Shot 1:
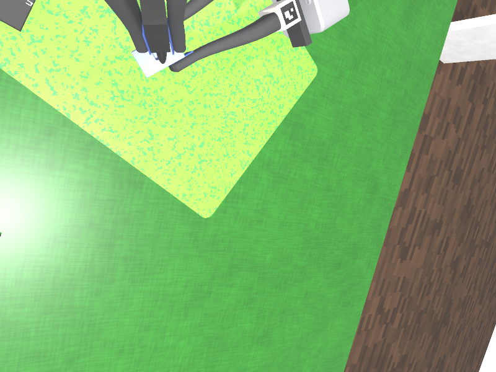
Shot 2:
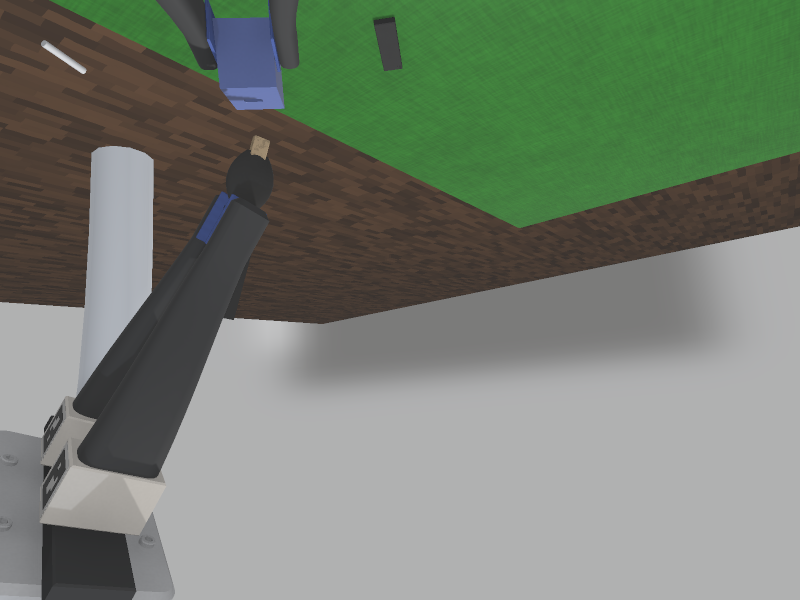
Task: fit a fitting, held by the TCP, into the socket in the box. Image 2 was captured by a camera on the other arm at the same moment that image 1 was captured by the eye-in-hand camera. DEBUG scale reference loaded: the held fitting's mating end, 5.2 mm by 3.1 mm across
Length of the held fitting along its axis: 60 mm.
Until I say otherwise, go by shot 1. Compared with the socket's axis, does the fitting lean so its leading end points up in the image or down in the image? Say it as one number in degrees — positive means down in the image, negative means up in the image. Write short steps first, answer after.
Leading end at (162, 56)
50 mm back along its center line: (155, 21)
If it were straight, that would be at (167, 63)
The difference has a component of 42.2 px up in the image
At about 2.5 px/mm, that's 42.2 / 2.5 = 16.9 mm
Its back end leans asin(16.9 / 50) = 20° that way, so its leading end points down in the image
Answer: +20
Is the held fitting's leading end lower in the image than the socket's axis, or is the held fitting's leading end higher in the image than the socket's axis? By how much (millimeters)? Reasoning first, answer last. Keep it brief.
Leading end at (162, 56), socket at (156, 54)
Gap along the axis ≈ 12.5 mm
Pushed straight in, it lands at (161, 55)
Its miss has a component of 1.0 px down in the image
Scale that way ≈ 1.75 px/mm
Offset = 1.0 / 1.75 = 0.6 mm
Answer: 0.6 mm lower
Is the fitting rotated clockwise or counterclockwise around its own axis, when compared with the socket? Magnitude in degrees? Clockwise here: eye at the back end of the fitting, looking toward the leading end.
24 deg clockwise
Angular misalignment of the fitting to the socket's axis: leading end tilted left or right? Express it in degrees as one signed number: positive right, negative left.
+3
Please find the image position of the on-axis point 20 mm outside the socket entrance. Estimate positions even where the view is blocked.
(157, 56)
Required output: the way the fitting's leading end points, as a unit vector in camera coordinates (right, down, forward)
[-0.21, -0.10, 0.97]
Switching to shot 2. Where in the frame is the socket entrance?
(253, 100)
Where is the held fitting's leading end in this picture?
(261, 138)
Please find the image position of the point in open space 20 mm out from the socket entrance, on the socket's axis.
(259, 163)
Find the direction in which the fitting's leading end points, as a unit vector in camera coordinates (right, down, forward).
[0.26, -0.97, -0.01]
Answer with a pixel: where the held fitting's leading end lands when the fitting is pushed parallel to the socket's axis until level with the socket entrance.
(257, 98)
